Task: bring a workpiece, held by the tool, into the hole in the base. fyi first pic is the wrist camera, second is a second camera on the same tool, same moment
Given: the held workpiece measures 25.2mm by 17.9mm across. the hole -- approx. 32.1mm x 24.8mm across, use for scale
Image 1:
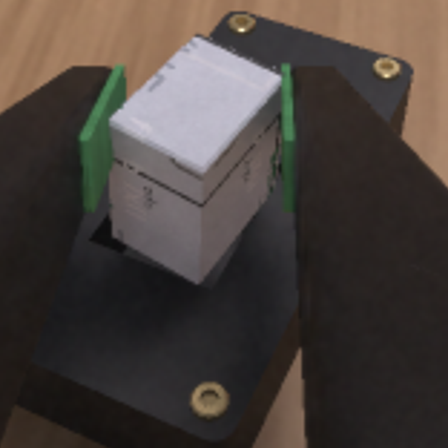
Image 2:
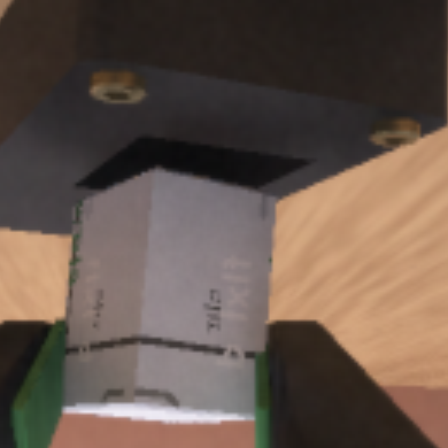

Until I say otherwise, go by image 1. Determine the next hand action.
Tilt the workpiece's back end 2.4° left, pivoting on its leading end. Roll it 6.8° counterclockwise, as seen from its back end. Shift the workpiece 7.0 mm to the far side. Then slide it straight in.
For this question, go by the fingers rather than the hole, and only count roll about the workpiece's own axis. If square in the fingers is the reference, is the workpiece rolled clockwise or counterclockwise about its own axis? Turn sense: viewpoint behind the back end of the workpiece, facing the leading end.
Clockwise
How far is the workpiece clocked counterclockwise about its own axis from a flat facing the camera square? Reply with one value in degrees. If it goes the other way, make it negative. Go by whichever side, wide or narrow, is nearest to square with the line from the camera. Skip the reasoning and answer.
-32.3
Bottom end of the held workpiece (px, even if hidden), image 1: [196, 213]
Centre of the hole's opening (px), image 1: [190, 200]
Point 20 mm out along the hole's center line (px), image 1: [187, 126]
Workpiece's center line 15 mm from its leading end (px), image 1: [198, 158]
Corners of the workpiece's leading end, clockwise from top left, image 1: [194, 151], [270, 190], [197, 283], [116, 237]
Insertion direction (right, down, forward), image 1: [-0.03, 0.73, 0.68]
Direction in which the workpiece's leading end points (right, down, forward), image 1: [-0.08, 0.71, 0.70]
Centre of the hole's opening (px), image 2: [187, 174]
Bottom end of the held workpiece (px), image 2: [172, 196]
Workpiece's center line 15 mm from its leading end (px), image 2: [163, 305]
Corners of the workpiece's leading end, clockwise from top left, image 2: [80, 200], [156, 166], [271, 192], [185, 221]
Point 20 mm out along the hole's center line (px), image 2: [182, 313]
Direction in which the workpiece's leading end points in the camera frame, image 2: [0.08, -0.99, 0.12]
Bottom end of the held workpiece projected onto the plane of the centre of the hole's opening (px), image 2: [173, 161]
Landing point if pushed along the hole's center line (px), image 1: [196, 230]
